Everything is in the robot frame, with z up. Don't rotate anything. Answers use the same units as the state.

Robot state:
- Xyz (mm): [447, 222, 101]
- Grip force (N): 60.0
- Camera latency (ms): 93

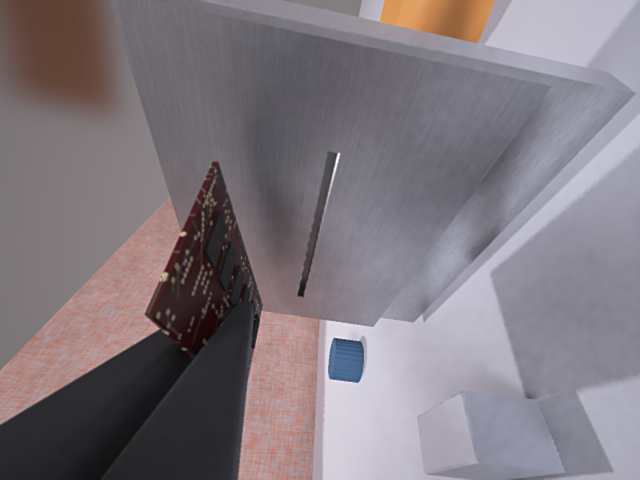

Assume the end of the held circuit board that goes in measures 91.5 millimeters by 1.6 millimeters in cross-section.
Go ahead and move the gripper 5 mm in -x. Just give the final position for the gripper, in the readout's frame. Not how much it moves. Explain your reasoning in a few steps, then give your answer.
Now at [447, 222, 101]
Move by [-5, 0, 0]
x: 447 - 5 = 442
y: 222 + 0 = 222
z: 101 + 0 = 101
=> [442, 222, 101]
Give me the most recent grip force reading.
60.0 N
